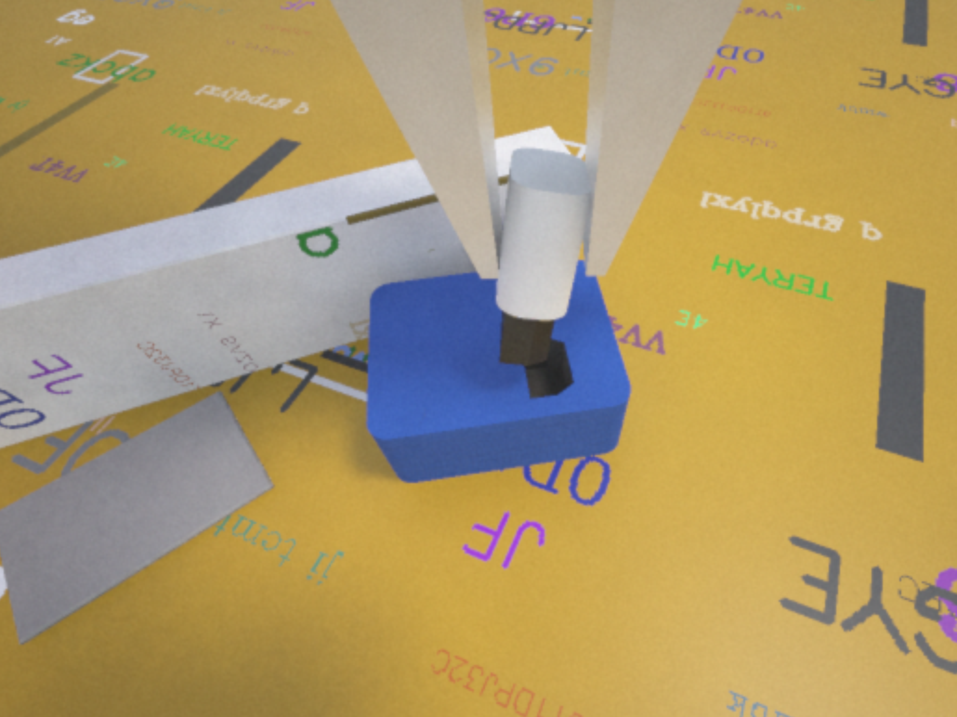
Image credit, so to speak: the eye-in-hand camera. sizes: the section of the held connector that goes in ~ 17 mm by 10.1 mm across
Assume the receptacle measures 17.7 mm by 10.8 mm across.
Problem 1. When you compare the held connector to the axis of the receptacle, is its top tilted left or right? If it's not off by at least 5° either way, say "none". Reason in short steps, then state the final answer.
Lower end at (523, 341)
30 mm back along its center line: (544, 207)
If it were straight, that would be at (514, 227)
The difference has a component of 30.5 px right
At about 5.73 px/mm, that's 30.5 / 5.73 = 5.3 mm
Its top leans asin(5.3 / 30) = 10° that way, so its lower end points left
So: right
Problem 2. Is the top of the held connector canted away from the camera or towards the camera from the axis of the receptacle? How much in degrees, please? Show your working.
If it were straight, the held connector would be seen about 40° from end-on
It's seen about 54° from end-on
Its top leans 54 - 40 = 14° away from the camera, so its lower end points towards the camera
So: away, 14°
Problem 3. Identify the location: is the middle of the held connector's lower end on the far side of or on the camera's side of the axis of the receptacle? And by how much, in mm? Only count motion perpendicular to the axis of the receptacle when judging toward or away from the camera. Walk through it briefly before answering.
Lower end at (523, 341), receptacle at (547, 365)
Gap along the axis ≈ 9.9 mm
Pushed straight in, it lands at (525, 368)
Its miss has a component of 2.6 px towards the camera
Scale that way ≈ 3.36 px/mm
Offset = 2.6 / 3.36 = 0.8 mm
So: camera's side, 0.8 mm
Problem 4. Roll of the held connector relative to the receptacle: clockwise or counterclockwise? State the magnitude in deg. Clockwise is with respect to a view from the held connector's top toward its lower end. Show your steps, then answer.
Across its lower end, its midline runs from (500, 339) to (545, 344)
Matched to the receptacle, that would run from (500, 341) to (545, 342)
So it's rolled about 9° clockwise
So: clockwise, 9°
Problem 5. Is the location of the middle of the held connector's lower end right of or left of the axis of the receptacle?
left
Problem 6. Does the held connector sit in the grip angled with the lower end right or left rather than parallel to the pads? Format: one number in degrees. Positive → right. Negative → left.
-10
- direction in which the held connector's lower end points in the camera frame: [-0.15, 0.71, 0.69]
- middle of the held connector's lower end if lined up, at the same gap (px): (546, 338)
